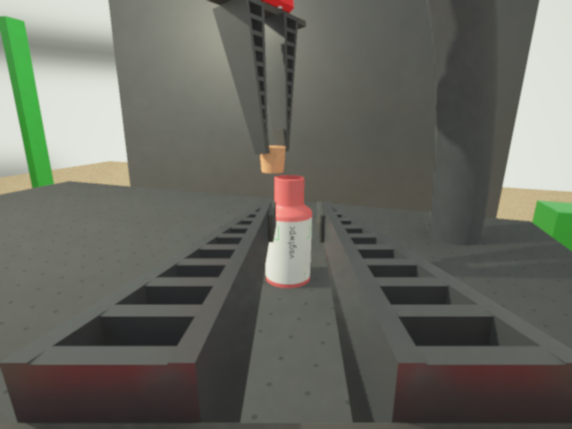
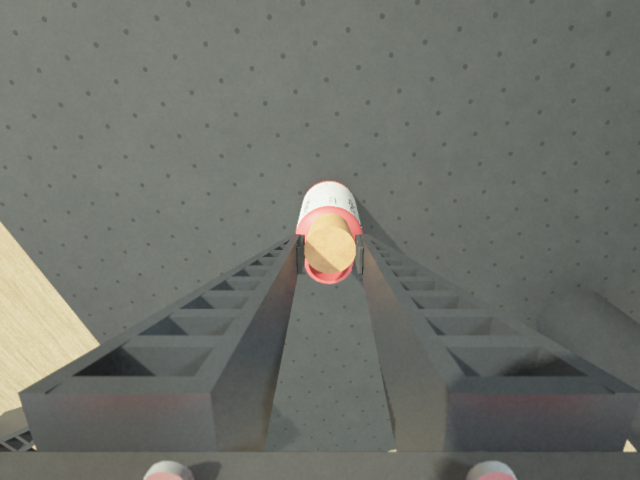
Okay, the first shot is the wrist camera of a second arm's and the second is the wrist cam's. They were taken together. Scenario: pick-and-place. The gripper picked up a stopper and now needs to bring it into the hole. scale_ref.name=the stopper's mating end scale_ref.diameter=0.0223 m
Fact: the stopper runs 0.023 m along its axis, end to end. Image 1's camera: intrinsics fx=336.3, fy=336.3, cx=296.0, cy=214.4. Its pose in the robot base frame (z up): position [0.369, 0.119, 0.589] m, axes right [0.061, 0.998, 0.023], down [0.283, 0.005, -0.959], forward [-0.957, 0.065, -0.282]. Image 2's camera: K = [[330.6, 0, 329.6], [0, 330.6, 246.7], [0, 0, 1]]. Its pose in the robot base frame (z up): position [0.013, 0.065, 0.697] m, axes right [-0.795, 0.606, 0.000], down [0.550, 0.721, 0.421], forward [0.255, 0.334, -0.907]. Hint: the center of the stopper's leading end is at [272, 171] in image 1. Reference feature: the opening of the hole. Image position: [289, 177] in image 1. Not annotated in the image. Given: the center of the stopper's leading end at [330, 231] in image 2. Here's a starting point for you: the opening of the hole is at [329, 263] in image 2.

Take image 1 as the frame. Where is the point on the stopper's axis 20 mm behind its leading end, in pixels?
[272, 150]
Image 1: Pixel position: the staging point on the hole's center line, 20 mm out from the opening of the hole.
[290, 155]
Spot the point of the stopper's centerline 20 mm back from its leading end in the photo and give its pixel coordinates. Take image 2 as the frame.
[330, 247]
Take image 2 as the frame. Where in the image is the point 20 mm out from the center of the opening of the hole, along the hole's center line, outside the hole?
[328, 281]
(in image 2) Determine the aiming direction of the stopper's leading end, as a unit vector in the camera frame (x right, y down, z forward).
[0.00, -0.42, 0.91]
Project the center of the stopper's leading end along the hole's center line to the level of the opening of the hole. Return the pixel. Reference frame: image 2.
[330, 229]
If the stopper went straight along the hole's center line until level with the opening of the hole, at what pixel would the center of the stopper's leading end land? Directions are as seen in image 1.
[272, 174]
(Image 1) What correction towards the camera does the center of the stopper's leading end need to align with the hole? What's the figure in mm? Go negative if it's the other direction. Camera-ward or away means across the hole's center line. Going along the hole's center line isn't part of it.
12.4
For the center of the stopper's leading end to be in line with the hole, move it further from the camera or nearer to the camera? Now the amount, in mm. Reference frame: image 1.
Nearer, 12.4 mm
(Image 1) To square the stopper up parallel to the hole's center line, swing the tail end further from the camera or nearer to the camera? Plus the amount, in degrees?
0°
